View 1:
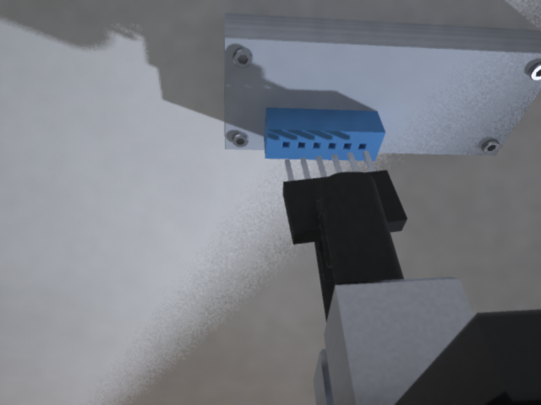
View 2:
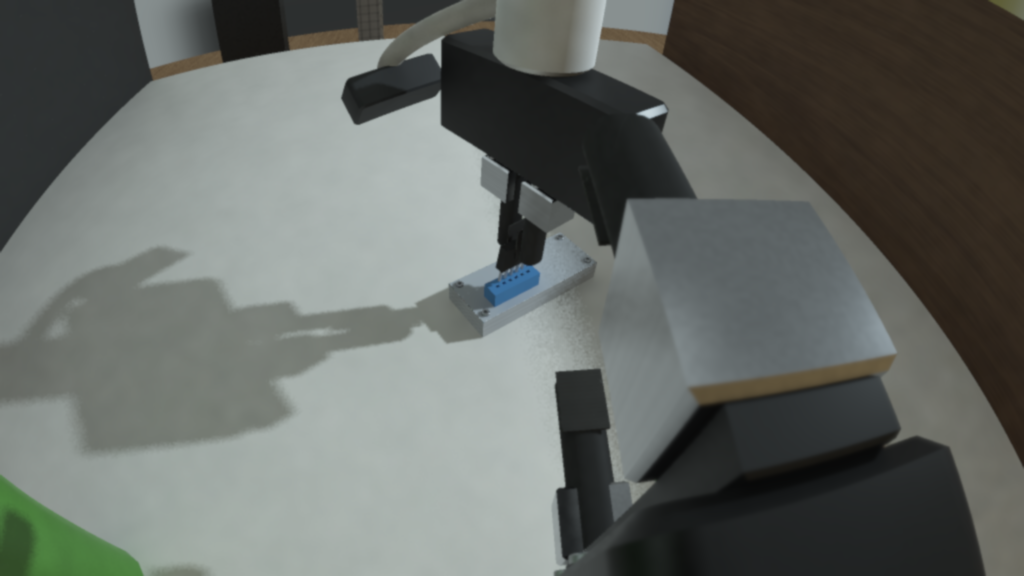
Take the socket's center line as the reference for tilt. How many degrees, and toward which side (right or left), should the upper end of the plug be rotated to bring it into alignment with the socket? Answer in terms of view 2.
6° to the left
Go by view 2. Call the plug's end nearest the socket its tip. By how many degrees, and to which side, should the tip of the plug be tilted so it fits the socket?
6° to the right
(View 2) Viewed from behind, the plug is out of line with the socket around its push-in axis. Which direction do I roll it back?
Clockwise
